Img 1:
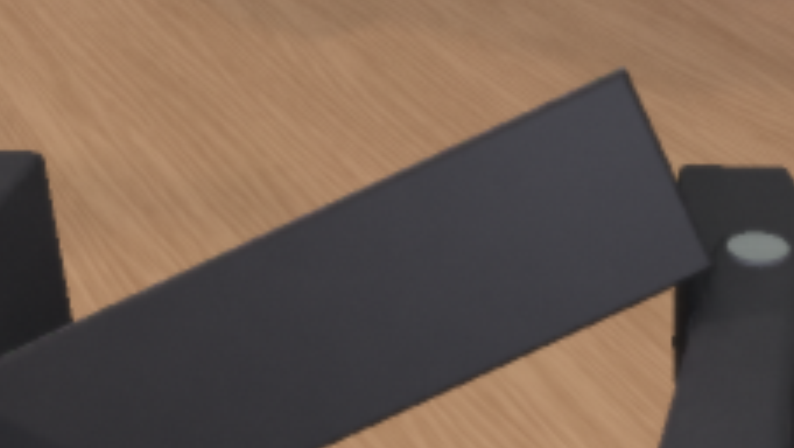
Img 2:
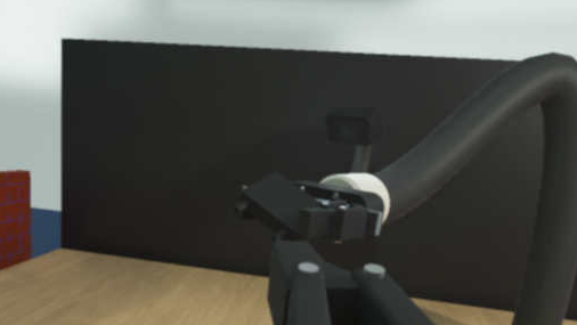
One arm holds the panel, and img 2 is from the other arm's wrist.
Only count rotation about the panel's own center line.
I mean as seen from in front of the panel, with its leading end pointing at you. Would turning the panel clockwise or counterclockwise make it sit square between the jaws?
counterclockwise
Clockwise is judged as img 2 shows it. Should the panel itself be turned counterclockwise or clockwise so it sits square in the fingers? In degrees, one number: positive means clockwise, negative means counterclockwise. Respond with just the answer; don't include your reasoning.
-26
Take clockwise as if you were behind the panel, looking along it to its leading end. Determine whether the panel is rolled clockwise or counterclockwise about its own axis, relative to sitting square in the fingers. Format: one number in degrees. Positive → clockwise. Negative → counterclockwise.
-26
